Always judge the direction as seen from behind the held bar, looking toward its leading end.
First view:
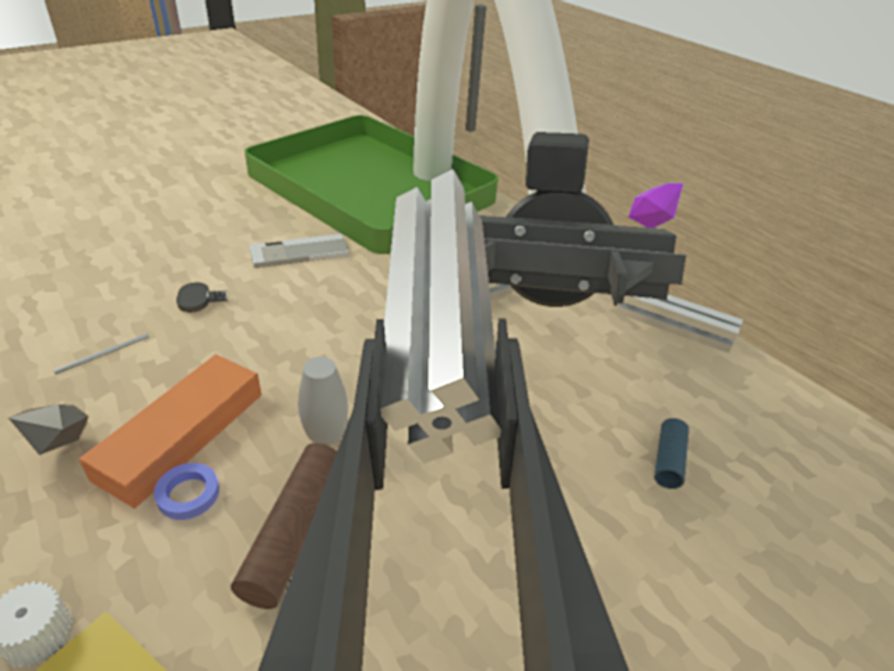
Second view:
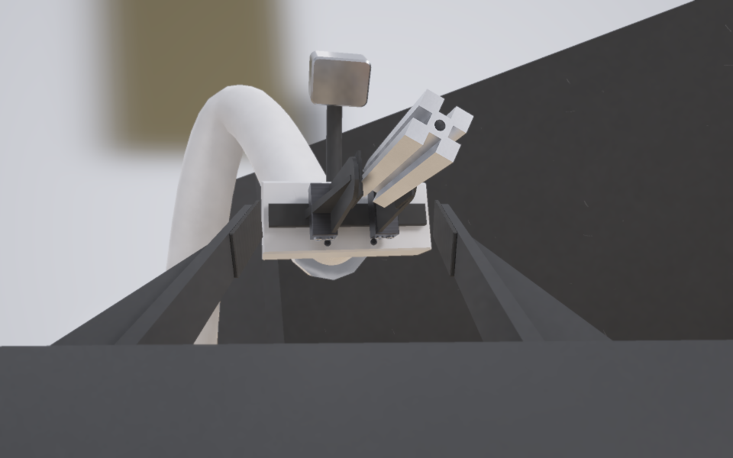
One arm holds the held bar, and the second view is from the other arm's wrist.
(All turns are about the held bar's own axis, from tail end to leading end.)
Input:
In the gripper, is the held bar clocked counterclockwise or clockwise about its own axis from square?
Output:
Counterclockwise

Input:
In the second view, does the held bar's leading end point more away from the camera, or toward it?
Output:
Toward

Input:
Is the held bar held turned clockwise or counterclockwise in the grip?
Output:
Counterclockwise

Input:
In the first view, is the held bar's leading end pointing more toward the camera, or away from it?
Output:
Away
